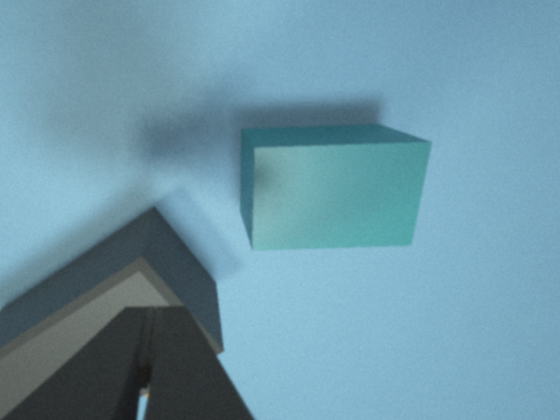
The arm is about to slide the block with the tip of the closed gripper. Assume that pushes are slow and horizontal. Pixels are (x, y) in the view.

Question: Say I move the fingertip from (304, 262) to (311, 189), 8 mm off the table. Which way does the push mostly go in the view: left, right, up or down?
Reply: up

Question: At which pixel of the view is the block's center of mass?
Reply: (320, 183)

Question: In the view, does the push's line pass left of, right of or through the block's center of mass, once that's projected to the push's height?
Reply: Through it

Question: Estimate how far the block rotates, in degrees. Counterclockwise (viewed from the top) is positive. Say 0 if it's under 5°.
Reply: 0
